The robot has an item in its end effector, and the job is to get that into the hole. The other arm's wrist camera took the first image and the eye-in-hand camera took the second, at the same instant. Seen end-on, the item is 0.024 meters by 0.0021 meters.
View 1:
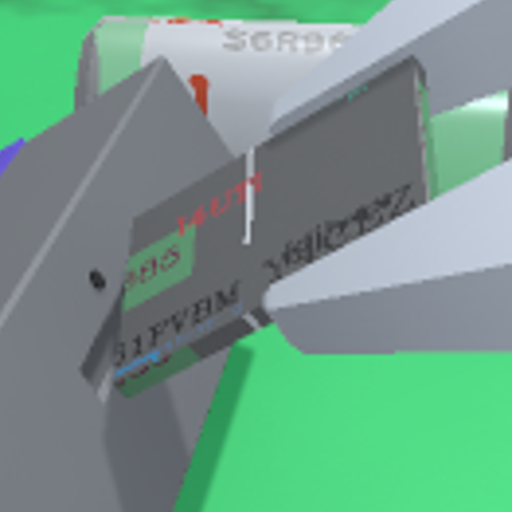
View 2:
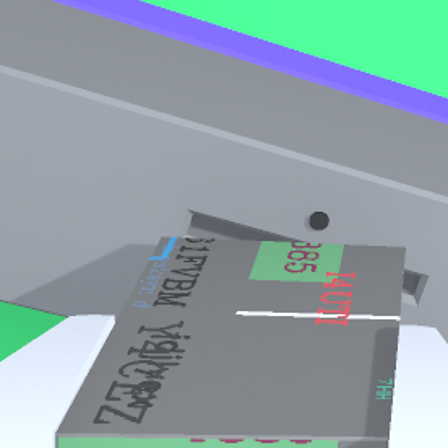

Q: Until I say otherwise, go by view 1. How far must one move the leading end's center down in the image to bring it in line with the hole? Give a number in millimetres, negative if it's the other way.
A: 1
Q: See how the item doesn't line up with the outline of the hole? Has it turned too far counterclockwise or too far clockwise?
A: counterclockwise
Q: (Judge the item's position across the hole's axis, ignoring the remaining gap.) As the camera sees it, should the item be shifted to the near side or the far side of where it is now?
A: the far side
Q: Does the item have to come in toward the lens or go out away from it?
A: out
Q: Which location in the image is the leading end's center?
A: (129, 304)
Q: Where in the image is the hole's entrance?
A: (124, 319)
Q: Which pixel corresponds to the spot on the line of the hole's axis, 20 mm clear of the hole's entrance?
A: (299, 222)
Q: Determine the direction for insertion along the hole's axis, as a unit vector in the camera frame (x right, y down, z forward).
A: [-0.78, 0.42, 0.47]
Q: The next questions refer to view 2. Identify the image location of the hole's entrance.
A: (305, 259)
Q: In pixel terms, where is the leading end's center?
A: (286, 250)
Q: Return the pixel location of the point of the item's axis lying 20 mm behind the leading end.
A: (253, 359)
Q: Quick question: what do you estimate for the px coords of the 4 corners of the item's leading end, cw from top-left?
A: (162, 235), (405, 246), (404, 264), (162, 254)
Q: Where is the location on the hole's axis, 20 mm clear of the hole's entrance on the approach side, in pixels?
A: (277, 366)
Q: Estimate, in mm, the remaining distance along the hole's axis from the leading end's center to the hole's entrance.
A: 2 mm
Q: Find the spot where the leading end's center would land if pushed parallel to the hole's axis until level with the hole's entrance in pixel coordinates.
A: (289, 239)
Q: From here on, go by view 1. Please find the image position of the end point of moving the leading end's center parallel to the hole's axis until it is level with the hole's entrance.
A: (108, 316)
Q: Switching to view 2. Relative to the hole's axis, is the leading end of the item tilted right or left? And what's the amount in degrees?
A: 0°
